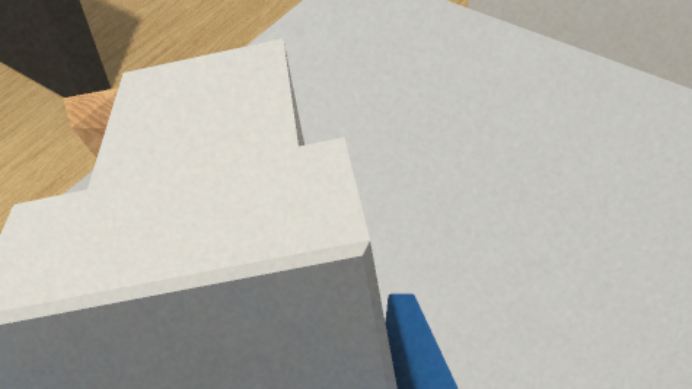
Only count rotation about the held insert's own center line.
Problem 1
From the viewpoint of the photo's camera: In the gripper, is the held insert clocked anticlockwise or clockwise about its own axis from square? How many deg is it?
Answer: Anticlockwise, 12.3 degrees

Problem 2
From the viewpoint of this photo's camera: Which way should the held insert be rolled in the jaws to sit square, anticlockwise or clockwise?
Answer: Clockwise

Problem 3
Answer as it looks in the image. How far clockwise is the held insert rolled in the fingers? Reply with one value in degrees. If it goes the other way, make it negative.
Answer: -12.3

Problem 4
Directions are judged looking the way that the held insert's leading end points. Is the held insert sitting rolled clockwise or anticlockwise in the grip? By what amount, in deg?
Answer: Anticlockwise, 12.3 degrees

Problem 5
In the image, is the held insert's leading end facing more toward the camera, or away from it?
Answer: Away
